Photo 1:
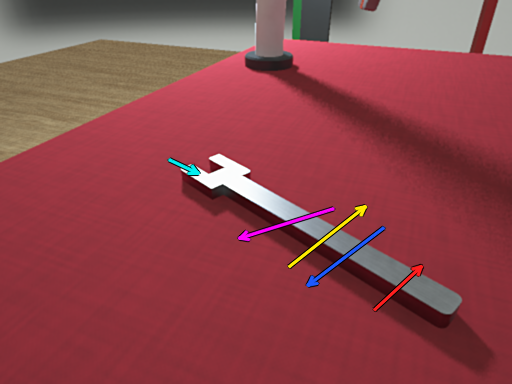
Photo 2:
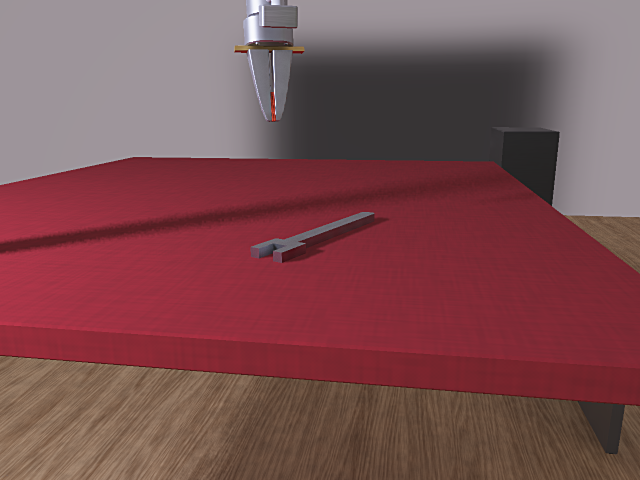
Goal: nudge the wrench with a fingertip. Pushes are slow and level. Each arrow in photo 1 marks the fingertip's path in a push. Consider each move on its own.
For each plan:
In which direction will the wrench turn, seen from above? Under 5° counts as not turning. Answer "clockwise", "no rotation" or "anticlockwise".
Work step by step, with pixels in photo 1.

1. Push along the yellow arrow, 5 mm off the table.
Center of mass: (284, 215)
Path: (289, 266) to (365, 206)
Looking along the push, its line passes 38 mm right of the center of mass.
Pushing on the right turns it counterclockwise.
Answer: anticlockwise

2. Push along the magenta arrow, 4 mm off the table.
Center of mass: (284, 215)
Path: (333, 208) to (239, 238)
Looking along the push, its line passes 8 mm left of the center of mass.
Pushing on the left turns it clockwise.
Answer: clockwise
